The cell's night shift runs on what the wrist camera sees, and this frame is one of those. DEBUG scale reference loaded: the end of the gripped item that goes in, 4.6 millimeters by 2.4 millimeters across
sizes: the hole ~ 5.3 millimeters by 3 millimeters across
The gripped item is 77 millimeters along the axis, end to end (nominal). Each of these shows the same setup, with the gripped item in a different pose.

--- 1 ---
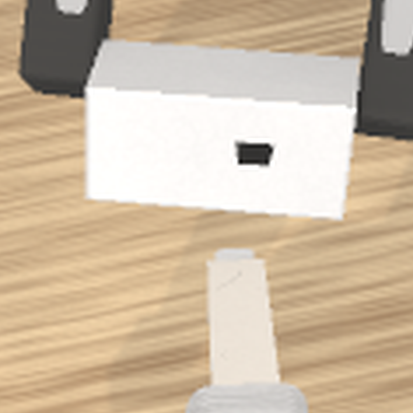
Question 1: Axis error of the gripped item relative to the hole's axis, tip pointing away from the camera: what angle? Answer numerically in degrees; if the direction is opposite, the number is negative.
6

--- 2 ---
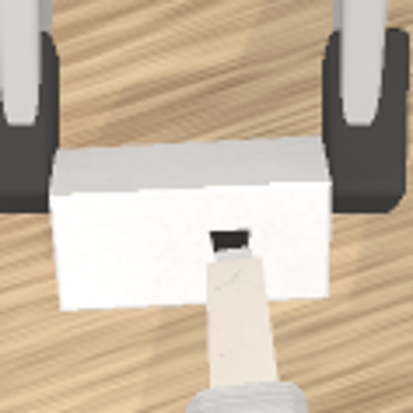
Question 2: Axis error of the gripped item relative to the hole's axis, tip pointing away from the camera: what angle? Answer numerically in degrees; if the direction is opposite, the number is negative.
0

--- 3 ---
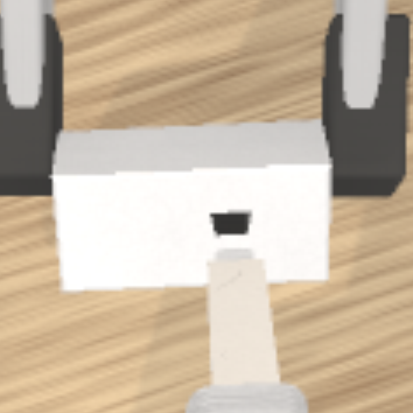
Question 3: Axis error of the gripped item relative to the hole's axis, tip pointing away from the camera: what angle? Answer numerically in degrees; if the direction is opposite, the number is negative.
0

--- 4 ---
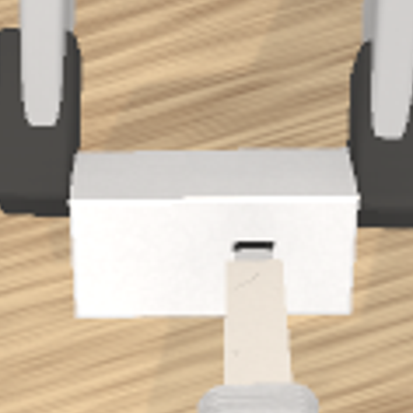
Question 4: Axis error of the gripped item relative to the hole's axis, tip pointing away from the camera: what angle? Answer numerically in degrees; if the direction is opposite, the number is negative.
0

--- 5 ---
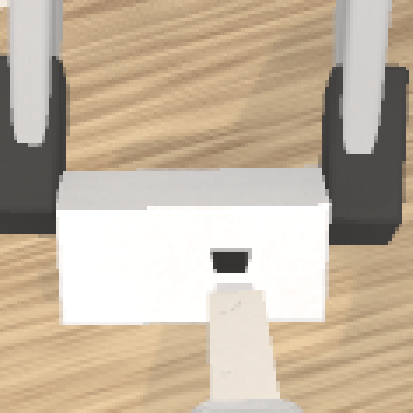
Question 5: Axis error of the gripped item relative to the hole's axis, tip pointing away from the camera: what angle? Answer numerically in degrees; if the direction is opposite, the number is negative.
0

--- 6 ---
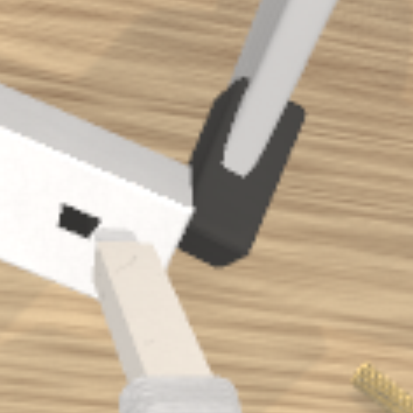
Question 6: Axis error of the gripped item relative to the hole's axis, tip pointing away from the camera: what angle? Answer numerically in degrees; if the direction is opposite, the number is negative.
-4

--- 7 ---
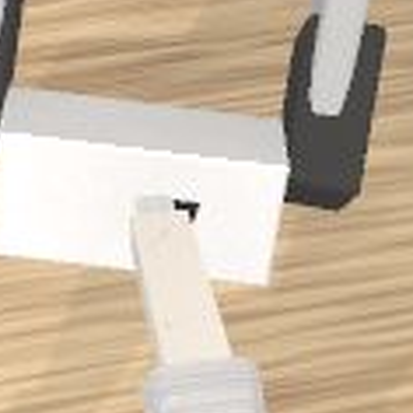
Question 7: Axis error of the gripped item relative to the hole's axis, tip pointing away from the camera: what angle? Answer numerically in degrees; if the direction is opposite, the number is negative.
-6

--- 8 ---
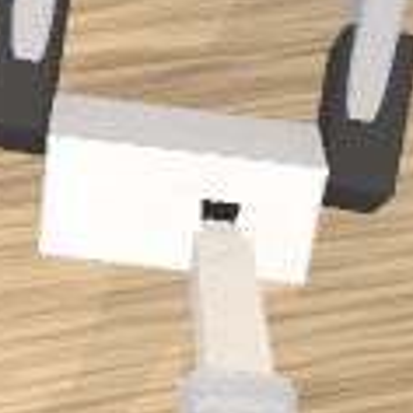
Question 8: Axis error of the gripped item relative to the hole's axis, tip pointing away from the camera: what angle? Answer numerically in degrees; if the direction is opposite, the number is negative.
-3
